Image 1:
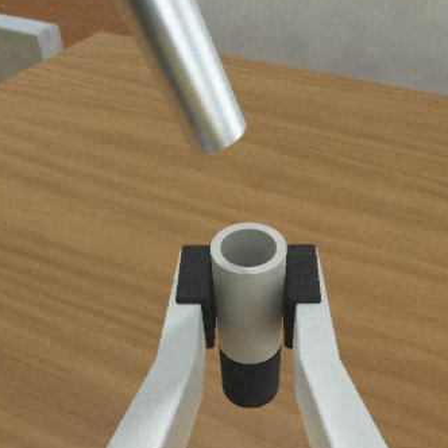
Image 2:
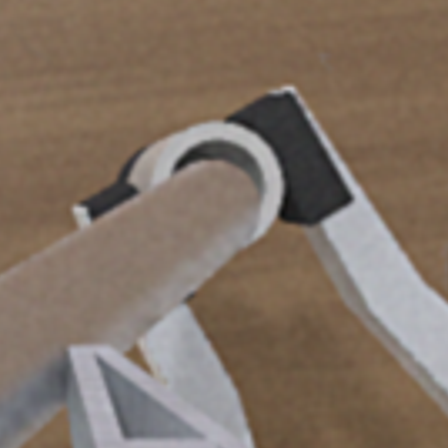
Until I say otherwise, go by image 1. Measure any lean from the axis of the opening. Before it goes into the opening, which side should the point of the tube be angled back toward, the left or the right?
It should be angled back toward the left.
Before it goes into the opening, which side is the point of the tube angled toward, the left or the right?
It's angled toward the right.
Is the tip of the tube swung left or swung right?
It's swung right.
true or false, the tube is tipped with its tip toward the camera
true
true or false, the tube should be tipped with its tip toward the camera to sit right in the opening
false
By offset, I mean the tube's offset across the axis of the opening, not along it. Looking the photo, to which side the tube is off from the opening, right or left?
Left
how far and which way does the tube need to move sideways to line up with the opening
5 mm right
